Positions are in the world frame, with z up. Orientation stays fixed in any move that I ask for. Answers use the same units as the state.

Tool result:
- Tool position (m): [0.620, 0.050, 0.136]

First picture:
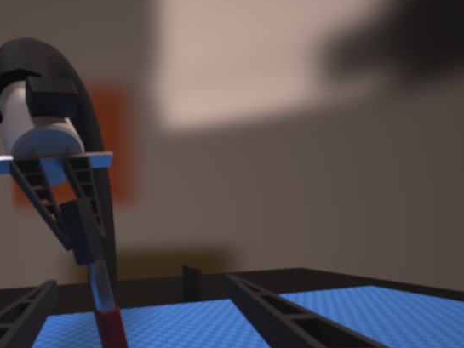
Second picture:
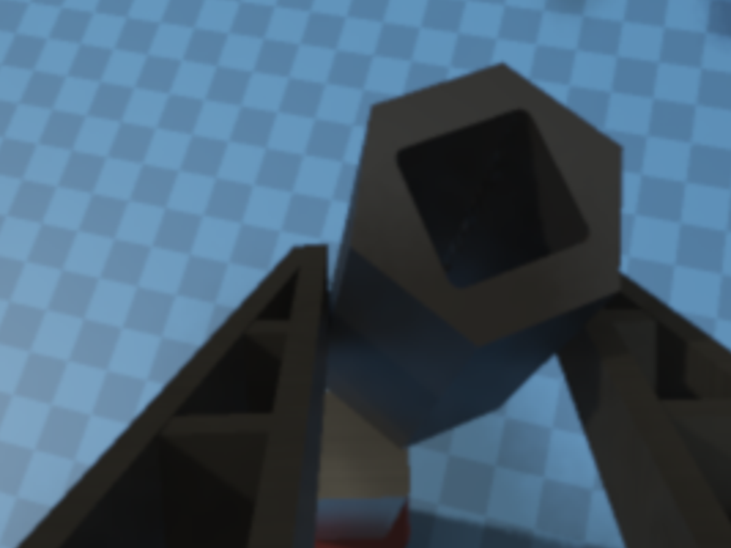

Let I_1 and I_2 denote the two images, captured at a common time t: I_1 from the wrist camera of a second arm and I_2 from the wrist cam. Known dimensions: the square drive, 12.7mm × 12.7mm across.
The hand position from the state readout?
[0.620, 0.050, 0.136]
